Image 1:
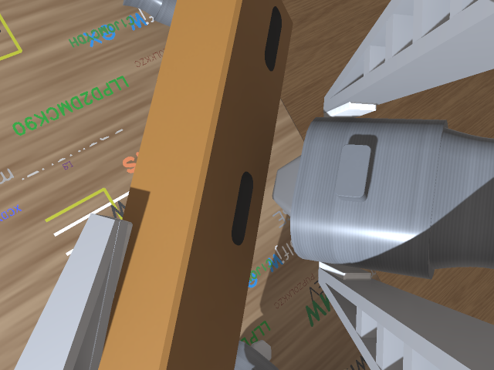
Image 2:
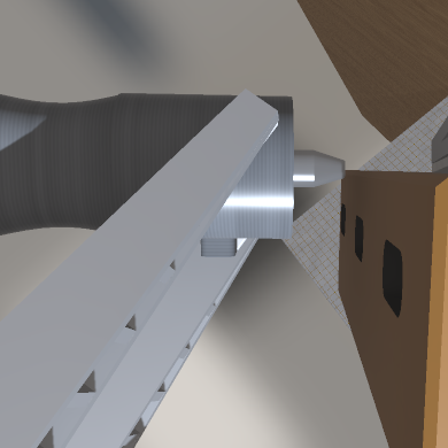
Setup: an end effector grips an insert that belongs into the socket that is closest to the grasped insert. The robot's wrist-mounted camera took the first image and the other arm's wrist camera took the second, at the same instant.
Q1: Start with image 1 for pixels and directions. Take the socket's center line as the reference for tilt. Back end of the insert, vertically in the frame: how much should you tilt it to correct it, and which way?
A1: 2°, up

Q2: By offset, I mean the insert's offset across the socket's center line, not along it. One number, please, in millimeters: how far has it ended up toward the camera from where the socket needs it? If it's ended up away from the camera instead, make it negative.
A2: -13.3 mm

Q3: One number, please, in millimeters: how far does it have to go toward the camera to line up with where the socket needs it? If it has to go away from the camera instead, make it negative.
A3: +13.3 mm

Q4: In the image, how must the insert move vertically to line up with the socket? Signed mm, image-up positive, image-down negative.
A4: -5.8 mm

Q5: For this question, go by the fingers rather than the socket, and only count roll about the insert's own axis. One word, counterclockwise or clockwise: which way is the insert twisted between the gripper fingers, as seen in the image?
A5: clockwise

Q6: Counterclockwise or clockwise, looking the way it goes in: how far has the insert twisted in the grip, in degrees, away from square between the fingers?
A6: clockwise, 17 degrees

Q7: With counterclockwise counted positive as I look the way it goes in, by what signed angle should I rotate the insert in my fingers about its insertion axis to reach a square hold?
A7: 17°

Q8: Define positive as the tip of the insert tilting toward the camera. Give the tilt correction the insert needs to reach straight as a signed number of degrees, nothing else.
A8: 2

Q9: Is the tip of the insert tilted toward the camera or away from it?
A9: away

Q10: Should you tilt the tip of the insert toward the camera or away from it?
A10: toward
